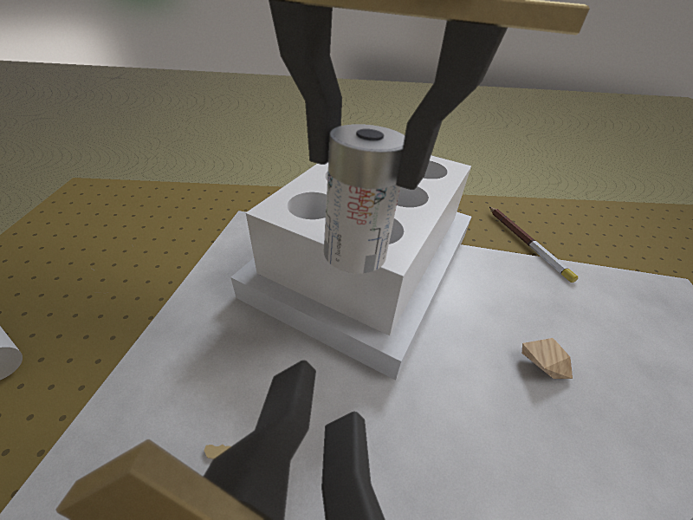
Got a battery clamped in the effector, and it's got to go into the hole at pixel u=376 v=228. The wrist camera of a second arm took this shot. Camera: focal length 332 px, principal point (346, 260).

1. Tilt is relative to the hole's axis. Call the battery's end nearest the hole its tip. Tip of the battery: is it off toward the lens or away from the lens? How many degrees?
Toward the lens, 4°

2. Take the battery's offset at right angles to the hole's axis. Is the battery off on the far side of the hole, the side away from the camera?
No

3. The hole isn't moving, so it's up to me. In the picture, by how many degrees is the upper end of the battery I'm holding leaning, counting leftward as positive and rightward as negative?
-2°

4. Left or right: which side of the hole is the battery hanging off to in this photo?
left

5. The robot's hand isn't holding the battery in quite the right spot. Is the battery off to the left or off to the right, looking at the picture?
It's off to the left.

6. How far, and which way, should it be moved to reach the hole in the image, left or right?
10.9 mm right
